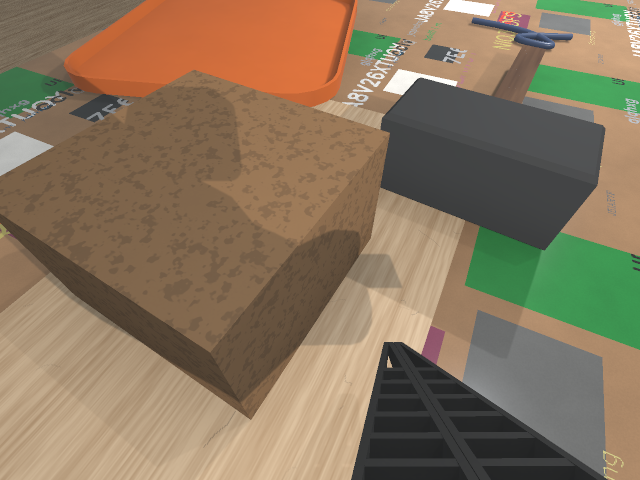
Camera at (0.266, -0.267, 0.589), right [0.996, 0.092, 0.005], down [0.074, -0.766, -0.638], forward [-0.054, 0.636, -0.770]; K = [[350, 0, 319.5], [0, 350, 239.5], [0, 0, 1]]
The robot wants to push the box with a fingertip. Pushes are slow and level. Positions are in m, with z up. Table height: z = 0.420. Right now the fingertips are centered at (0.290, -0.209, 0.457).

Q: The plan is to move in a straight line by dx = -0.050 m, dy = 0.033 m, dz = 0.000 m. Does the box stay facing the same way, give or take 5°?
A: Yes

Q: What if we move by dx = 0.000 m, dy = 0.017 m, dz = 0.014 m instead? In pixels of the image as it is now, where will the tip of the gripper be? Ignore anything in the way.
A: (396, 292)

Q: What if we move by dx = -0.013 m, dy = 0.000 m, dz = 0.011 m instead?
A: (363, 332)

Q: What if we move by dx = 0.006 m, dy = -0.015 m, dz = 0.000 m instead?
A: (412, 389)

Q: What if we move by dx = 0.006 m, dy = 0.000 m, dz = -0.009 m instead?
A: (404, 358)

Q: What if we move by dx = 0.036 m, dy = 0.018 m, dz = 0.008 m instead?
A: (484, 305)
